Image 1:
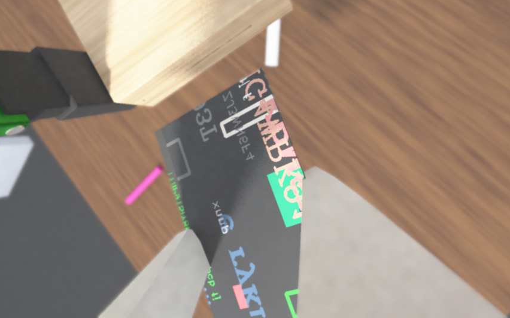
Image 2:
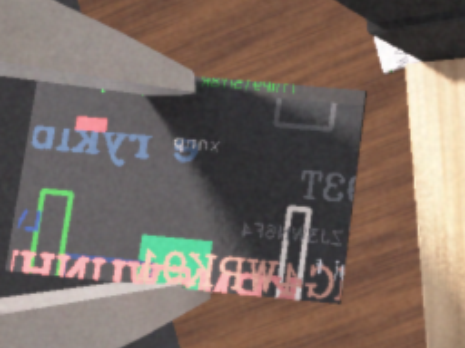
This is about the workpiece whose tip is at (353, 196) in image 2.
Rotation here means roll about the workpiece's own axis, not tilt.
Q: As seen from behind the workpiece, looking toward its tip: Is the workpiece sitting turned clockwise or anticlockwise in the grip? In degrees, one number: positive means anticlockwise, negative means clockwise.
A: 12.8
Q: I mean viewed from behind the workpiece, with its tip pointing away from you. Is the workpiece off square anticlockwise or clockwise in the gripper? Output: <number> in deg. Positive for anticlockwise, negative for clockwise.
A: 12.8
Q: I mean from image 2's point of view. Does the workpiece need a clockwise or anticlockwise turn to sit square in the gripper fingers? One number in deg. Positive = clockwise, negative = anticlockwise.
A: -12.8
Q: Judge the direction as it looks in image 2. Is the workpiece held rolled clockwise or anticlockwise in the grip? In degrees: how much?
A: Clockwise, 12.8 deg
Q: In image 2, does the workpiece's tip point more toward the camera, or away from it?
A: Toward
